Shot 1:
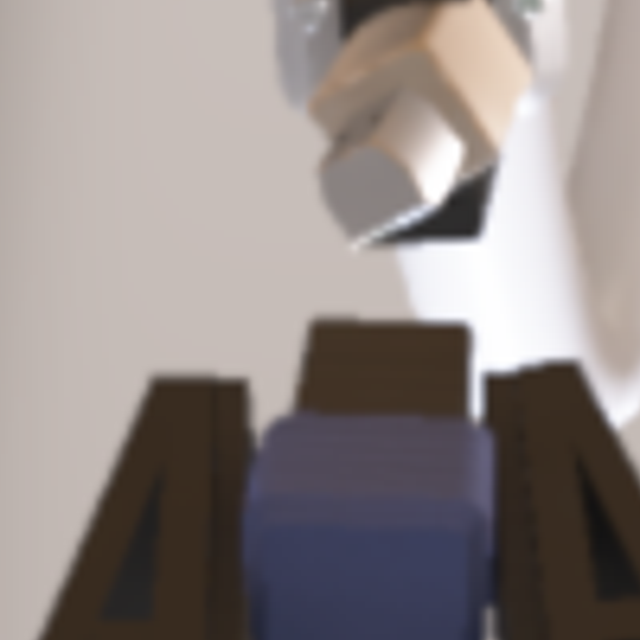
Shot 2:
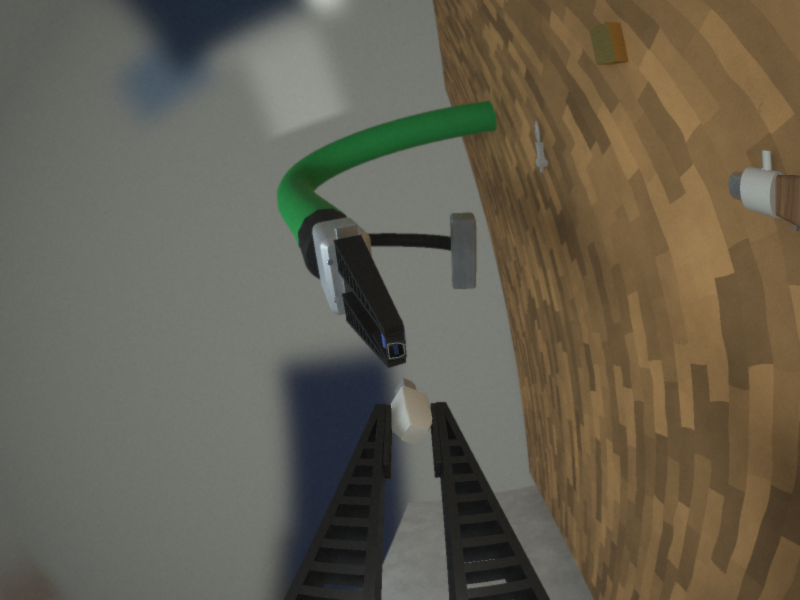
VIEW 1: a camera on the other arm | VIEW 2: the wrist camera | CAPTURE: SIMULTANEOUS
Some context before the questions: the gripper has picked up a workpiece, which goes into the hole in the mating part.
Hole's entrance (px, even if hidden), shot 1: [391, 385]
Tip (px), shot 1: [368, 191]
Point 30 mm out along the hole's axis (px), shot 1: [414, 188]
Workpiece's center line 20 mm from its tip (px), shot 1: [419, 98]
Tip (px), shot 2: [405, 386]
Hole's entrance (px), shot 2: [396, 350]
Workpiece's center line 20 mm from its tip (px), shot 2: [410, 410]
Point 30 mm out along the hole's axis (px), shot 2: [403, 385]
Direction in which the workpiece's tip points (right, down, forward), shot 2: [-0.07, -0.26, 0.96]
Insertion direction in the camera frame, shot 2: [-0.12, -0.40, 0.91]
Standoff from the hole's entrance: 27.2 mm
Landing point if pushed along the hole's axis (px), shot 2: [399, 355]
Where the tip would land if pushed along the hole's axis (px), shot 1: [339, 370]

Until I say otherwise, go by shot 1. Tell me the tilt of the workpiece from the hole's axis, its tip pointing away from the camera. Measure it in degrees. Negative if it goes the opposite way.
-0.8

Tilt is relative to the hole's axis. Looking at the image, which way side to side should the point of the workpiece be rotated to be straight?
Right

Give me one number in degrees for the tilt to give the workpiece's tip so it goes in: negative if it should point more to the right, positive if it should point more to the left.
-9.1°

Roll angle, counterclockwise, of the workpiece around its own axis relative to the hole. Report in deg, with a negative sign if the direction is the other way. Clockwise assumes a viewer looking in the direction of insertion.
-33.9

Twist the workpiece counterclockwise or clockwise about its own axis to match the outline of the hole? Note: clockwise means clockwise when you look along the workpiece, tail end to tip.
Counterclockwise
